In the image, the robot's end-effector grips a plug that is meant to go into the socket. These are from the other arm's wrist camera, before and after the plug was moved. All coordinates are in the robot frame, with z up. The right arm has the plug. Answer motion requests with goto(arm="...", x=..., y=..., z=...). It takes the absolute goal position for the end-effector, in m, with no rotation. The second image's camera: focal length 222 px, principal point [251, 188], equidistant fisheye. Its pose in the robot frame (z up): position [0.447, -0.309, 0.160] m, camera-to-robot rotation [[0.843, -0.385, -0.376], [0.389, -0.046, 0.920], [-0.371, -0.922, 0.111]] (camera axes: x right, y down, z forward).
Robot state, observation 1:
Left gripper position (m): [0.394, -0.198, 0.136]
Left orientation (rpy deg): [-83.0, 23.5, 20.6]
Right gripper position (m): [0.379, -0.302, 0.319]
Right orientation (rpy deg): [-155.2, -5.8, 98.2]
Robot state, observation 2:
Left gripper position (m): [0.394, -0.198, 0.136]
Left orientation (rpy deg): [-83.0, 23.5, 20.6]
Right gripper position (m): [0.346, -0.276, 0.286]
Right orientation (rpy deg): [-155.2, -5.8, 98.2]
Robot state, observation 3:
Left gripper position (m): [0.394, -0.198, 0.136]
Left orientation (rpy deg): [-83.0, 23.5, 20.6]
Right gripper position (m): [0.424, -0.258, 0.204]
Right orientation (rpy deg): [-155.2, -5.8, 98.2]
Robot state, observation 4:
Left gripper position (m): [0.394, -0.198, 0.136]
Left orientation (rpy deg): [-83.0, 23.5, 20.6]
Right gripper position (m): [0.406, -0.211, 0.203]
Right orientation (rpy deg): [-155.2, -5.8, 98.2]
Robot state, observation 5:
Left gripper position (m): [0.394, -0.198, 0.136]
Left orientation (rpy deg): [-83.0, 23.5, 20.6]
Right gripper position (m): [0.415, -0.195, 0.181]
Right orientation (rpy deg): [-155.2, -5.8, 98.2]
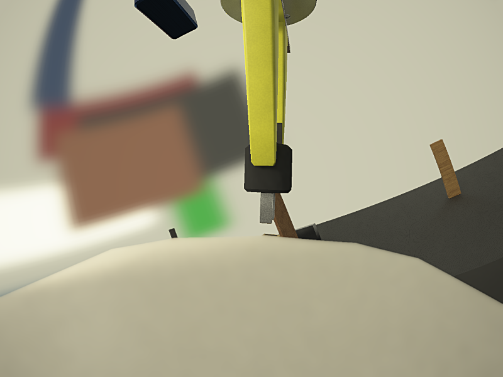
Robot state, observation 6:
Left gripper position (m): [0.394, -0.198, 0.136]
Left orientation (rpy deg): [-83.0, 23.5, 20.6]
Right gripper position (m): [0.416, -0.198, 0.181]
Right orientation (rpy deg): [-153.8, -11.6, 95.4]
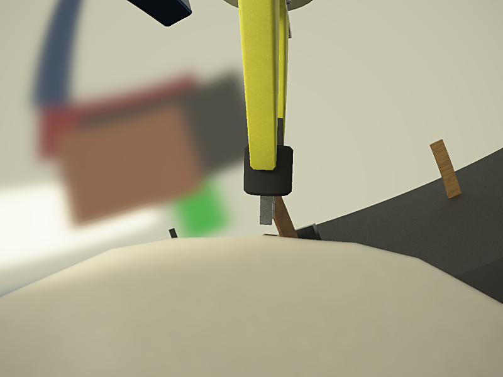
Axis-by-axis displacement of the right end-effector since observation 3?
[-0.008, 0.060, -0.023]
